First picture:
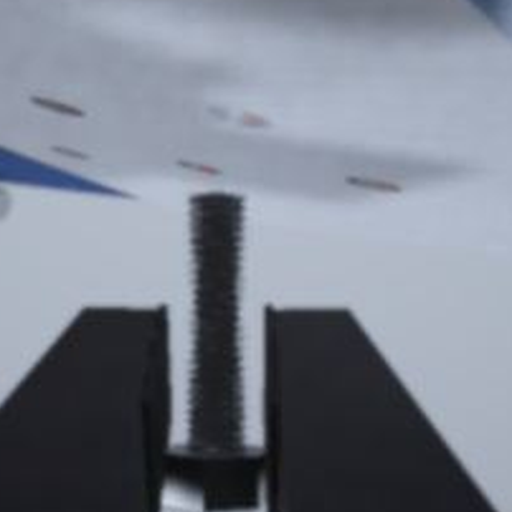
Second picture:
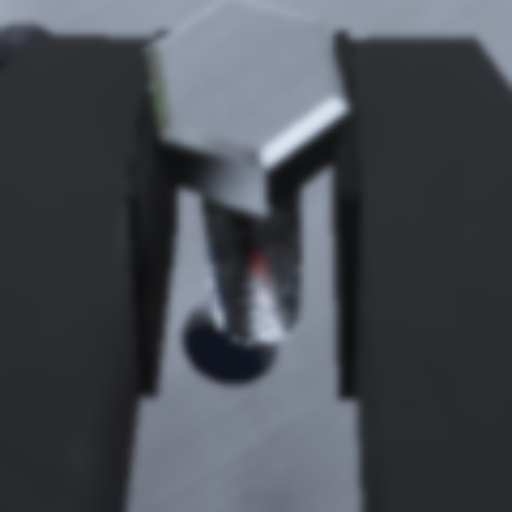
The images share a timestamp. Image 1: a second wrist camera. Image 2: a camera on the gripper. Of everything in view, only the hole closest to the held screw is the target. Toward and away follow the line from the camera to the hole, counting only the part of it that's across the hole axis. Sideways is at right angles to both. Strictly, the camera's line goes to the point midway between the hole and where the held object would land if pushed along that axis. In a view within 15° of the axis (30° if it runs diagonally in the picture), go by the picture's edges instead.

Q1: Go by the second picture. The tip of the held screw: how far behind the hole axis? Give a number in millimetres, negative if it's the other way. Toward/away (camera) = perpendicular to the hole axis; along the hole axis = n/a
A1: -0.5
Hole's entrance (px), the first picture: x=239, y=118
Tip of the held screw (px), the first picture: x=217, y=195
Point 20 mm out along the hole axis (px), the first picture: x=192, y=315
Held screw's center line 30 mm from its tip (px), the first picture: x=216, y=502
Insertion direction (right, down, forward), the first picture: [0.22, -0.93, 0.30]
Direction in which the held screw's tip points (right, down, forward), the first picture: [0.00, -0.95, 0.30]
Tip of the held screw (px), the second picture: x=257, y=308
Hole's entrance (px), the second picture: x=230, y=341
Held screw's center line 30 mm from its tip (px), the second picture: x=245, y=77
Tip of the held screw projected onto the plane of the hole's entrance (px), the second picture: x=234, y=350
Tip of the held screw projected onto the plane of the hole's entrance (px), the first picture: x=235, y=115

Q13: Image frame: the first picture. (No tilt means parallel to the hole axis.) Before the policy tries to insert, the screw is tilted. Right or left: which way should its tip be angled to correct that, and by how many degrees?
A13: Right, 12.9 degrees

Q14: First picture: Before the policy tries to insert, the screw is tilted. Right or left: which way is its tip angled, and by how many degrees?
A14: Left, 12.9 degrees
